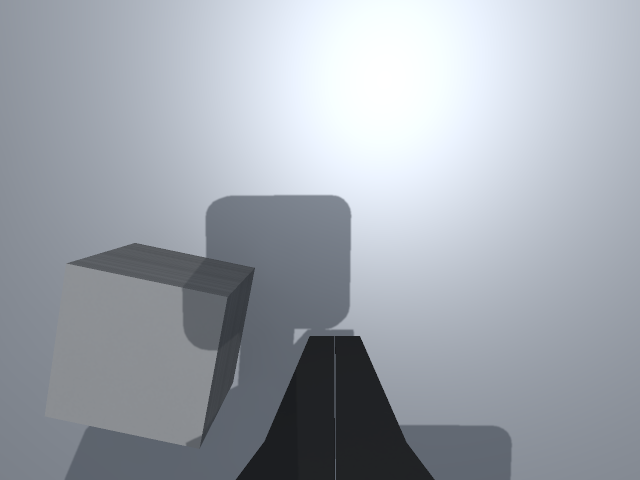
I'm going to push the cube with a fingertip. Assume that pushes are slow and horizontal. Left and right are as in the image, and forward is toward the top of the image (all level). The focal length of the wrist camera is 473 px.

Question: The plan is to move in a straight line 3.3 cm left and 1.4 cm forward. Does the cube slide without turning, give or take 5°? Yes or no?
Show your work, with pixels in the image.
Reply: The push goes from (334, 357) to (217, 308).
In the image, it goes mostly left.
The center of mass is at (163, 332). Projected to the push's height, it's at (173, 323).
The push's line passes above the center of mass.
Pushing left, above the center of mass, turns it counterclockwise.
Answer: No
